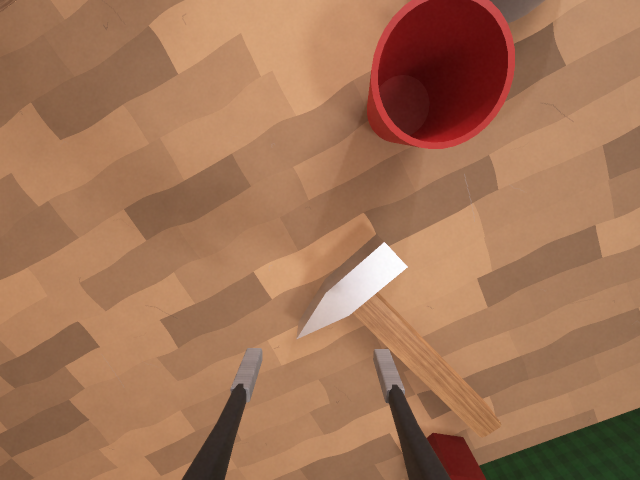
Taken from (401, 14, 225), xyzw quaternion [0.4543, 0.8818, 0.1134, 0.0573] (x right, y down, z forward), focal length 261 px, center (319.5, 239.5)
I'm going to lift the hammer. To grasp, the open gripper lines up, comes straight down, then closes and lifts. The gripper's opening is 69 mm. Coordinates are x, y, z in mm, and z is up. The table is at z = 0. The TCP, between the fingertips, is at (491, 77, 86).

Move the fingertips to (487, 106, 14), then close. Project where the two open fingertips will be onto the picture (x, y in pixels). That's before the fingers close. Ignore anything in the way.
(309, 312) and (385, 313)

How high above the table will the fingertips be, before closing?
14 mm

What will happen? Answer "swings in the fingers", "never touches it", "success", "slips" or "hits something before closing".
hits something before closing

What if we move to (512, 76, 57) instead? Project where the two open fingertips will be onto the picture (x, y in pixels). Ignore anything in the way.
(253, 346) and (346, 347)

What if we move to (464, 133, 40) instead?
(352, 325) and (437, 326)

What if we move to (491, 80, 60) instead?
(273, 332) and (369, 332)

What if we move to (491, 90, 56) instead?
(285, 335) and (378, 335)

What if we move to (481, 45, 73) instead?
(233, 303) and (339, 304)

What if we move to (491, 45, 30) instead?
(244, 288) and (329, 288)

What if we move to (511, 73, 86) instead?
(240, 373) and (348, 373)

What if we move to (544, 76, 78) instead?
(222, 398) and (322, 398)
